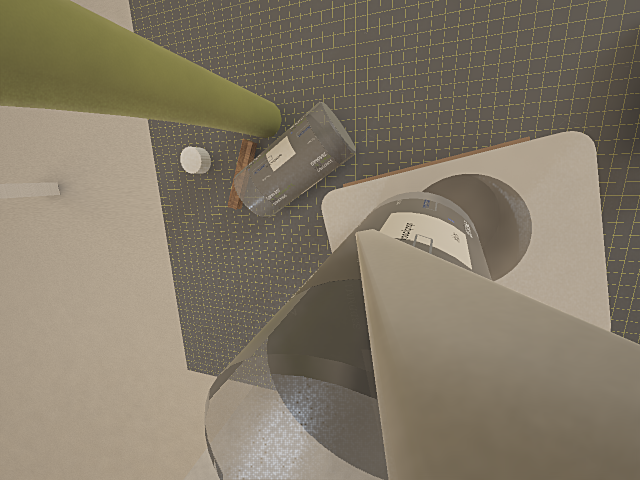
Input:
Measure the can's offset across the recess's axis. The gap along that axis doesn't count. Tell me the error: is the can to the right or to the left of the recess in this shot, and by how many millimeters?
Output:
To the left, 26 millimeters
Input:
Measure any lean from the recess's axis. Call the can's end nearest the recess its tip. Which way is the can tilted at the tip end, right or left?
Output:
Right
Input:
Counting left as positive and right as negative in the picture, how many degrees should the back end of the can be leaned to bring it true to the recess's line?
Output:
-5°
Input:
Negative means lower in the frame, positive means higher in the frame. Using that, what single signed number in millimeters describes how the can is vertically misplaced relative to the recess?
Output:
-7 mm
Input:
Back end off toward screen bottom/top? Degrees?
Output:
Toward screen bottom, 7°
